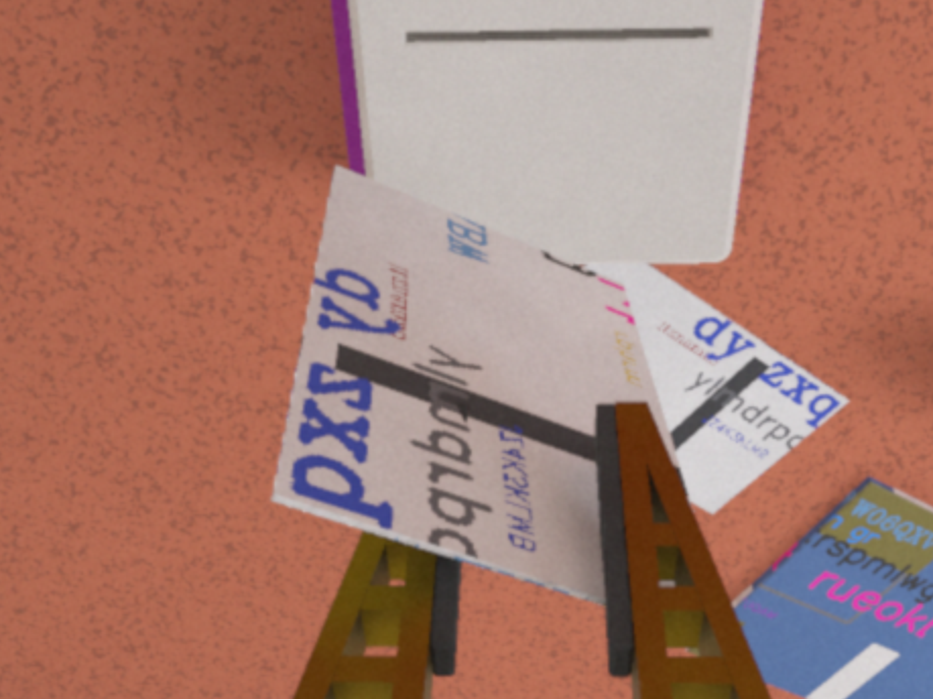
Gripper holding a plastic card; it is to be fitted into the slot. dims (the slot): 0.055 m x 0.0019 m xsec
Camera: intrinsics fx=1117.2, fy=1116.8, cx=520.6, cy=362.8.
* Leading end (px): (484, 228)
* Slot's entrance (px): (558, 35)
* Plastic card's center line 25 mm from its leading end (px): (491, 298)
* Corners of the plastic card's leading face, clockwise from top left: (344, 167), (616, 280), (613, 284), (342, 172)
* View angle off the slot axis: 21 deg
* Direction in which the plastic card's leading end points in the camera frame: [-0.07, -0.53, 0.85]
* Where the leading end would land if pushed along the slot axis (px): (485, 150)
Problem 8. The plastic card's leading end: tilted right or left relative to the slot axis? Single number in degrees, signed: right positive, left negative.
-3
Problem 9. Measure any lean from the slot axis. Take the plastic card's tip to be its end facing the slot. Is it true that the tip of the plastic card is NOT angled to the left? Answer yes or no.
no
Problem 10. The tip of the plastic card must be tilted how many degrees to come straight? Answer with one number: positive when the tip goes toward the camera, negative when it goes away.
+5°
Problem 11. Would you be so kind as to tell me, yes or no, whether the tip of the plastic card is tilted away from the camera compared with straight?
Yes
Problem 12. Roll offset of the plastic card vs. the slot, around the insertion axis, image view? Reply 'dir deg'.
cw 27
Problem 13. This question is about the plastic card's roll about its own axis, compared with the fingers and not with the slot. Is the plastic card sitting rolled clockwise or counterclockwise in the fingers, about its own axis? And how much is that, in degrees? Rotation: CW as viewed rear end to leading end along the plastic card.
26 deg clockwise
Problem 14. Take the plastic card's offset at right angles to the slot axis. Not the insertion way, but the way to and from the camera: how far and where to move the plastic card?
22 mm closer to the camera
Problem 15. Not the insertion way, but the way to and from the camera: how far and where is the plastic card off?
22 mm too far from the camera
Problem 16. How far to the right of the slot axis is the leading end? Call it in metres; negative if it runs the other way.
-0.015
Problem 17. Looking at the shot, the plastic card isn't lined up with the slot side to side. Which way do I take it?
Right
